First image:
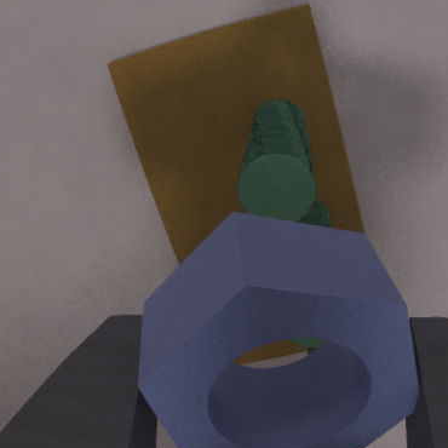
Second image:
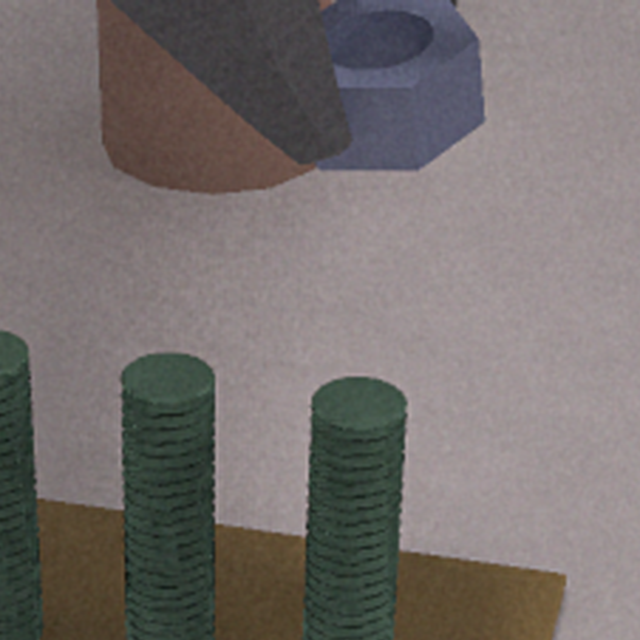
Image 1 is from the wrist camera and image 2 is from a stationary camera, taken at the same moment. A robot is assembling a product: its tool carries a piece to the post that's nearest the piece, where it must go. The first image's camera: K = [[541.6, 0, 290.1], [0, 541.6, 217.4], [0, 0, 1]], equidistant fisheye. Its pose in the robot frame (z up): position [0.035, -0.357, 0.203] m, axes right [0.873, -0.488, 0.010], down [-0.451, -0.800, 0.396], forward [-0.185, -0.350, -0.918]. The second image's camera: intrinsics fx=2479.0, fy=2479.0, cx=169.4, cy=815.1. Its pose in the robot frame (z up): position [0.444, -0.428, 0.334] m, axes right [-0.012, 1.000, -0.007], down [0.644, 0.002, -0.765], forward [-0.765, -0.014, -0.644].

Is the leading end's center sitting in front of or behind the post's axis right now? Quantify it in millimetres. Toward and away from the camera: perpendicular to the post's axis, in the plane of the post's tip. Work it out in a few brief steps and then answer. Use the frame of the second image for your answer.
The second image: leading end at (385, 123), post at (359, 399)
The first image: leading end at (270, 317), post at (276, 192)
Let g be the gap along the axis, d the offset away from the second image's camera, and s the offset to the right in the second image
s ≈ 2.5 mm
In the second image it looks 50.3 mm out along the axis: 0.86 g + 0.51 d = 50.3
In the first image it looks -0.2 mm across the axis (right is positive): -0.89 d - 0.46 s = -0.2
Solving: g = 59.1 mm, d = -1.1 mm
Answer: 1.1 mm in front

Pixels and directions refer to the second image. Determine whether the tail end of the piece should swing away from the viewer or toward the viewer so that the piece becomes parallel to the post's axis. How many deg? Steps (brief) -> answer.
Leading end at (385, 123)
10 mm back along its center line: (380, 74)
If it were straight, that would be at (388, 71)
The difference has a component of 2.7 px toward the viewer
At about 2.28 px/mm, that's 2.7 / 2.28 = 1.2 mm
Its tail end leans asin(1.2 / 10) = 7° that way, so its leading end points away from the viewer
Answer: 7° away

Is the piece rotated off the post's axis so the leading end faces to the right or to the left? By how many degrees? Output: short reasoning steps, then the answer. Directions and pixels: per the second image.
Leading end at (385, 123)
10 mm back along its center line: (380, 74)
If it were straight, that would be at (388, 71)
The difference has a component of 7.7 px to the left
At about 5.52 px/mm, that's 7.7 / 5.52 = 1.4 mm
Its tail end leans asin(1.4 / 10) = 8° that way, so its leading end points to the right
Answer: 8° right
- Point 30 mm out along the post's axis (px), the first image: (274, 246)
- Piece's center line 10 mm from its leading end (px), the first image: (281, 363)
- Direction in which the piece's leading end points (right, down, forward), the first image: [-0.17, -0.46, 0.87]
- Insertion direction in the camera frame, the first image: [-0.01, -0.40, 0.92]
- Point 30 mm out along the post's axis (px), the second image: (365, 263)
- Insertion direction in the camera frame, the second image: [0.01, 0.77, 0.64]
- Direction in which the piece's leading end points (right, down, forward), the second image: [0.16, 0.68, 0.71]
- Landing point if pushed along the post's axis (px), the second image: (371, 402)
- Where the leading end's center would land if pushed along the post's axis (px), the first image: (276, 181)

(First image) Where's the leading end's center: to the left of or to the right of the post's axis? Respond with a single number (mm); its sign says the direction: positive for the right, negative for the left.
-0.2
